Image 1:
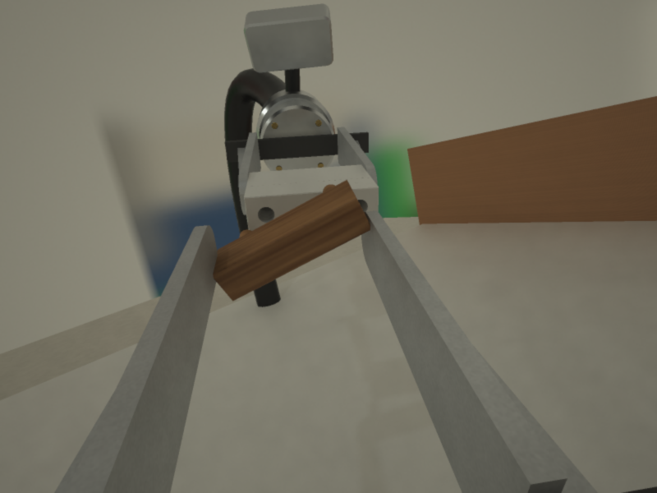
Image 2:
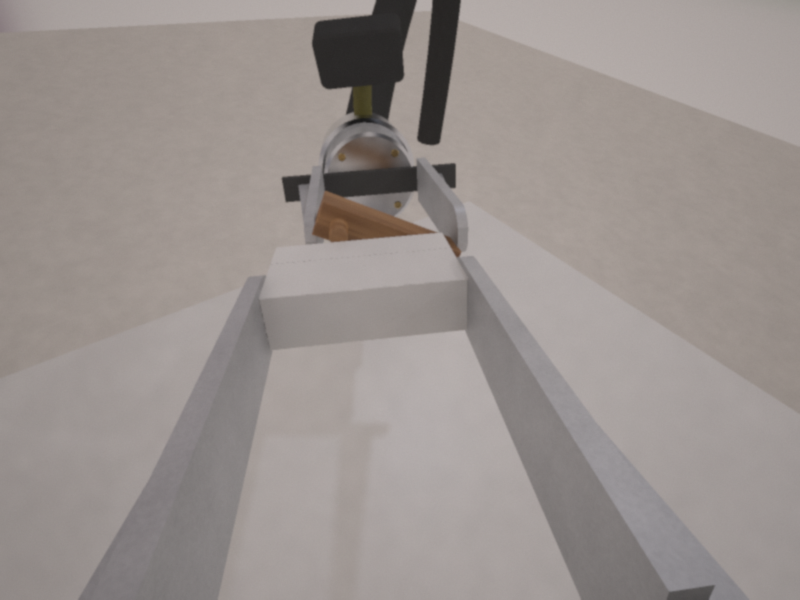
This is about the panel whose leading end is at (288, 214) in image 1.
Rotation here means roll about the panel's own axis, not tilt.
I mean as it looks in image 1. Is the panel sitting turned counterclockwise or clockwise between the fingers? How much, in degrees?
counterclockwise, 25 degrees
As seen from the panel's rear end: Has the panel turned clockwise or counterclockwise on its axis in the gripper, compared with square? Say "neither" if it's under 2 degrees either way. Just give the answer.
counterclockwise
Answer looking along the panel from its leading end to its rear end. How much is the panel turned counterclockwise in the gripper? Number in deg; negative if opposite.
-25
